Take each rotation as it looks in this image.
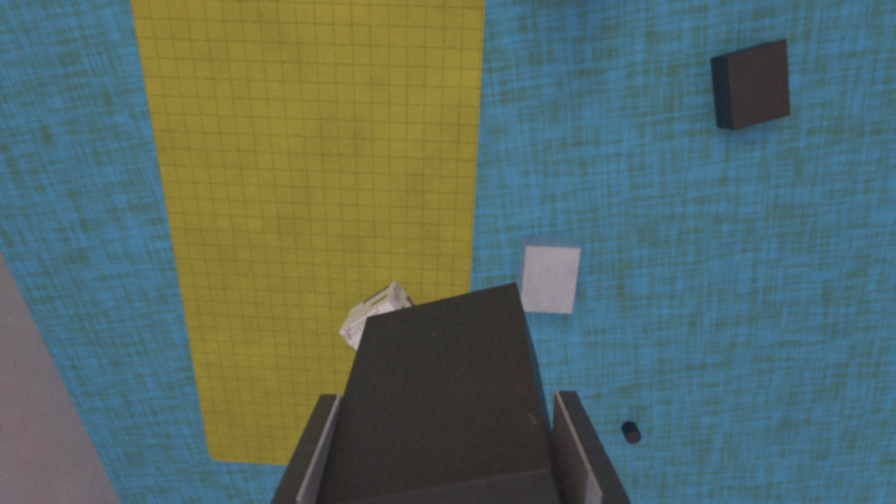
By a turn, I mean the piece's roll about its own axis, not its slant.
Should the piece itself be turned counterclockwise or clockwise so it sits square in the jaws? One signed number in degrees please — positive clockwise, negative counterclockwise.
16
